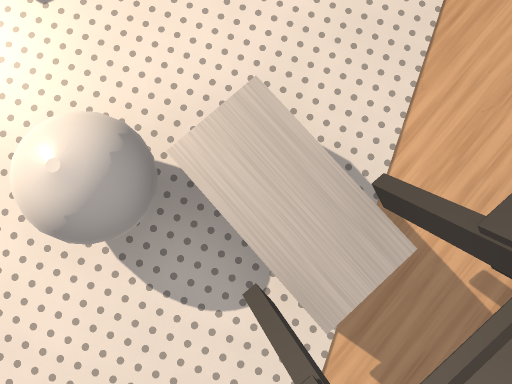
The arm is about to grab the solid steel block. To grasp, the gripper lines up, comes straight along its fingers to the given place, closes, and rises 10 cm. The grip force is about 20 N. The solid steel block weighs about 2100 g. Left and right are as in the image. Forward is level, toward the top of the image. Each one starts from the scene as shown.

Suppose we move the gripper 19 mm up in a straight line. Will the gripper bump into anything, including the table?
No.

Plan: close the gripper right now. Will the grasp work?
No

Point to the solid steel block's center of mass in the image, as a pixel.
[285, 203]

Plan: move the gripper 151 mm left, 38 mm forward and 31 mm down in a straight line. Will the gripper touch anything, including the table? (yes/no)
yes
